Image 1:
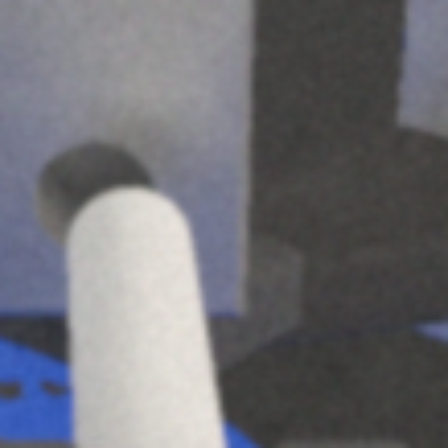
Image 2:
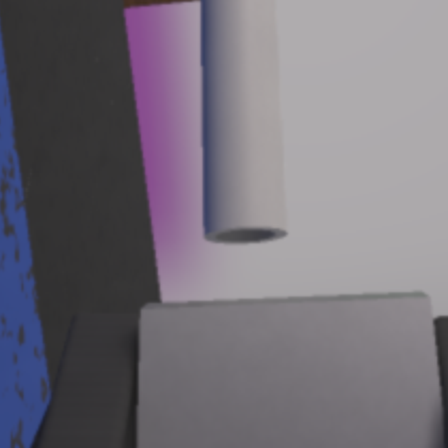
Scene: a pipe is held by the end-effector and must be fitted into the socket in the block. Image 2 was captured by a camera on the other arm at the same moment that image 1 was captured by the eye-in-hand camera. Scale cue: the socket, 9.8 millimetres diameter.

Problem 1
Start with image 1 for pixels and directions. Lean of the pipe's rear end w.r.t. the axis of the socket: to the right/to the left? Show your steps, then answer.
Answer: Tip at [129, 246]
20 mm back along its center line: [142, 382]
If it were straight, that would be at [129, 379]
The difference has a component of 13.2 px to the right
At about 14.93 px/mm, that's 13.2 / 14.93 = 0.9 mm
Its rear end leans asin(0.9 / 20) = 3° that way, so its tip points to the left
Final answer: right
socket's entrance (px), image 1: [94, 199]
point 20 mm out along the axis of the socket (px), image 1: [90, 319]
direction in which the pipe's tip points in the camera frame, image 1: [-0.05, -0.22, 0.97]
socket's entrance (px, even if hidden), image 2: [247, 319]
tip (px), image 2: [245, 235]
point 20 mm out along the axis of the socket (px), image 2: [243, 142]
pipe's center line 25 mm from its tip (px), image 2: [239, 26]
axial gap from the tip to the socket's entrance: 8.4 mm
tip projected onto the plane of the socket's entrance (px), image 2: [247, 314]
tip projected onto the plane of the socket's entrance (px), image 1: [129, 199]
